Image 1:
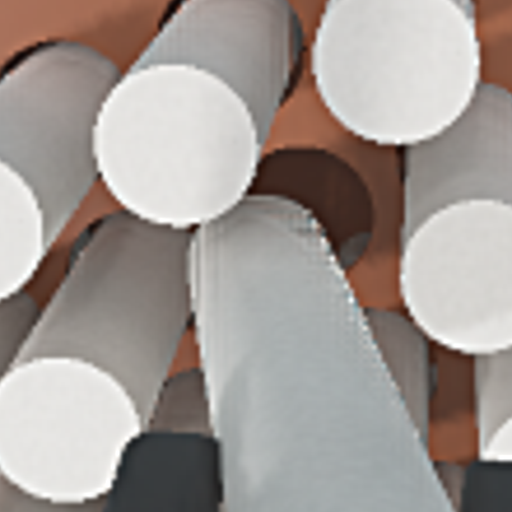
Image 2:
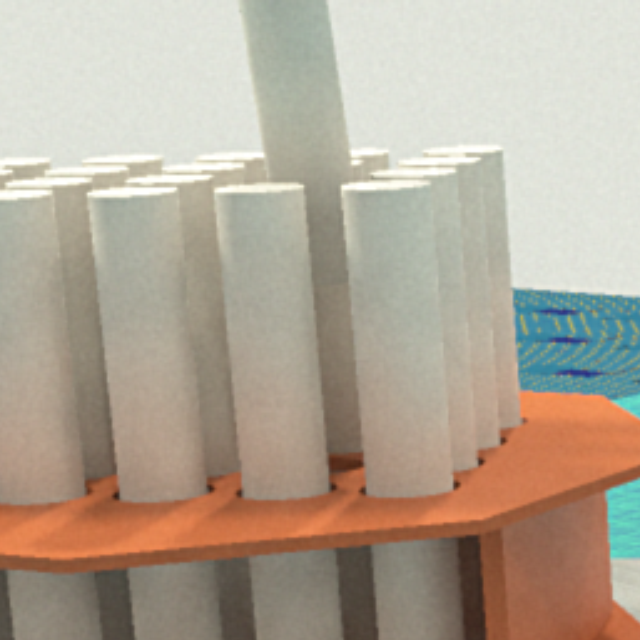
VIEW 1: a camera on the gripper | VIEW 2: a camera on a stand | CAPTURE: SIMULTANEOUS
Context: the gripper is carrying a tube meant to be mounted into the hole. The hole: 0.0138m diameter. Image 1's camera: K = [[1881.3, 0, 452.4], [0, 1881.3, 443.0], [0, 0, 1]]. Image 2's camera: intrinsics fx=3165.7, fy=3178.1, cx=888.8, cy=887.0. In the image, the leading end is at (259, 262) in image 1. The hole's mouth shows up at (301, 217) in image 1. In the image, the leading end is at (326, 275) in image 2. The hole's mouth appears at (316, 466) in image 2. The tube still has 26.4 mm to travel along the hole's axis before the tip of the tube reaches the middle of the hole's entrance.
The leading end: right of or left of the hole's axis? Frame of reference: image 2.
right
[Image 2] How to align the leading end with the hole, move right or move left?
left
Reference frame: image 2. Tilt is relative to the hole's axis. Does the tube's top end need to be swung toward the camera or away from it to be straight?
The top end needs to be swung away from the camera.
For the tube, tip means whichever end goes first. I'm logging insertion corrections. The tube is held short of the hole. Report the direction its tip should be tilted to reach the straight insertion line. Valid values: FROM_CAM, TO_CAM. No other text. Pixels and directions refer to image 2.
TO_CAM
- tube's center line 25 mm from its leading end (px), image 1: (287, 353)
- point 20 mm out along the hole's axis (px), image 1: (286, 278)
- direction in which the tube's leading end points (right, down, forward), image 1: [-0.17, -0.34, 0.92]
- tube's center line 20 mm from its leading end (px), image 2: (303, 131)
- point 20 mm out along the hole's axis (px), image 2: (304, 323)
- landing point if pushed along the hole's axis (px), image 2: (342, 465)
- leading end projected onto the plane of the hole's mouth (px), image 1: (282, 184)
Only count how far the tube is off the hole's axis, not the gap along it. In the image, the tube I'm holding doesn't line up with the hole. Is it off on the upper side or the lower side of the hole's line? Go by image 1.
upper
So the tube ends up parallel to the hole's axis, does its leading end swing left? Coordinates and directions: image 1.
no
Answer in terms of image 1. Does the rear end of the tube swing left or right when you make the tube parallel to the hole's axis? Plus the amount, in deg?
9° left
